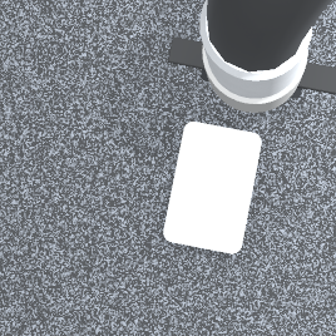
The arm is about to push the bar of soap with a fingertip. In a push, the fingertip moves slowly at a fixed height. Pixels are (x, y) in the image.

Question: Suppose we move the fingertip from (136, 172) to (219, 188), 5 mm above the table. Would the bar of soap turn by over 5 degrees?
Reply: No
